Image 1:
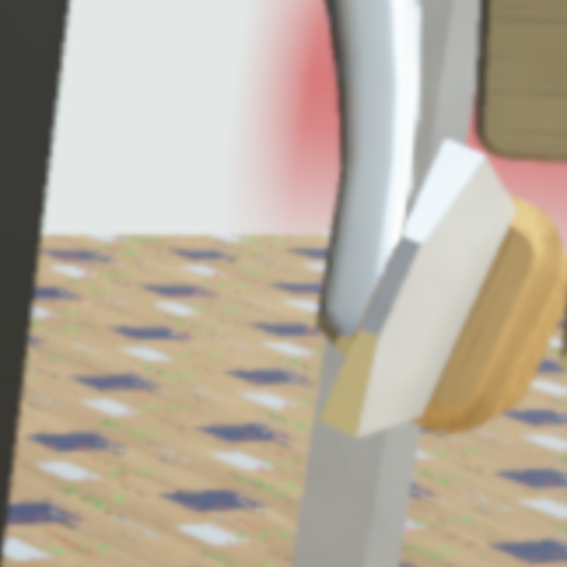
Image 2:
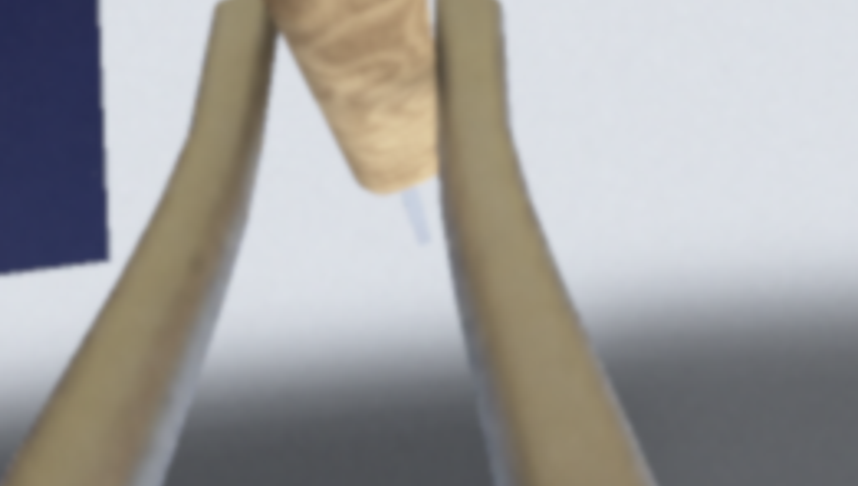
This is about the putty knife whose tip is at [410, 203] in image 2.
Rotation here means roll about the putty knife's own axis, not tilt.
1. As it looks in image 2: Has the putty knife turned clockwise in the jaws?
no
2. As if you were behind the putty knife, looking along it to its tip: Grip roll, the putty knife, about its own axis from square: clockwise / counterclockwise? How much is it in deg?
counterclockwise, 19°
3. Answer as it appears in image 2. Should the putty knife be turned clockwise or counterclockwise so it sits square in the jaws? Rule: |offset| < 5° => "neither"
clockwise
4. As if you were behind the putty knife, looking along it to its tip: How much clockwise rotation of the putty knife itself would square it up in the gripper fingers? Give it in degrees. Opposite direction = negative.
+19
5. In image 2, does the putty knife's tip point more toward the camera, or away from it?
away
